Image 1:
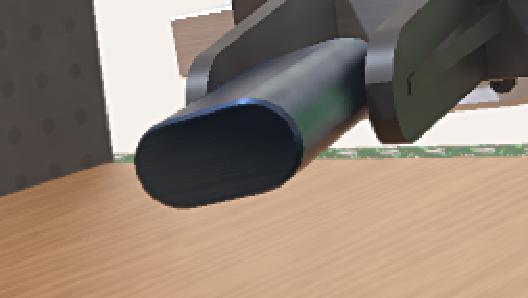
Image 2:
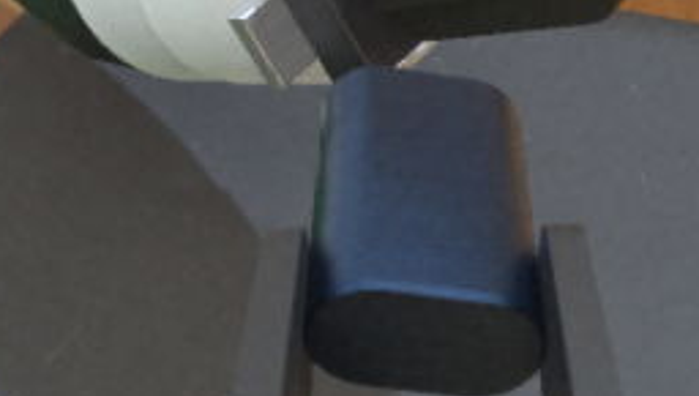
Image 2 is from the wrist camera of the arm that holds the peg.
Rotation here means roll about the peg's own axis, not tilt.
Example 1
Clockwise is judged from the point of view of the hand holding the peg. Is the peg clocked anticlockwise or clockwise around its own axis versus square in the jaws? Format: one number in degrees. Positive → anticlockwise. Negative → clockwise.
-10
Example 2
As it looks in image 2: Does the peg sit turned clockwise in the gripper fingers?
yes
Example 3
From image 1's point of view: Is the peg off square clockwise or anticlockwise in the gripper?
anticlockwise
